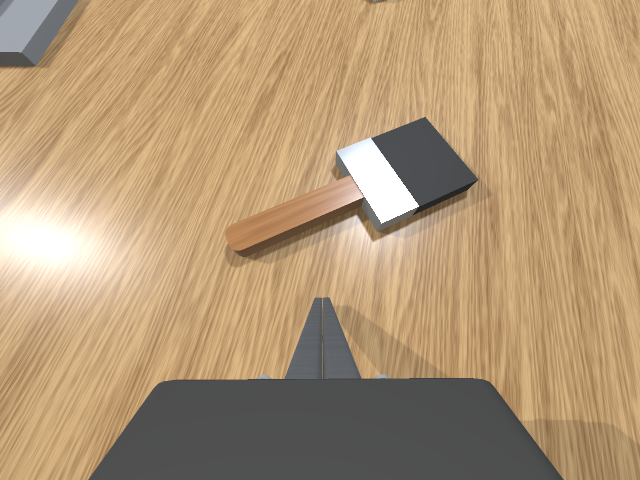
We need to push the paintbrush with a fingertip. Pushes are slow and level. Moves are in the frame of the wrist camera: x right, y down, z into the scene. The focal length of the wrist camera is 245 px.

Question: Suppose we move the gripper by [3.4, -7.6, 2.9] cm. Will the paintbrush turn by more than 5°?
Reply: No
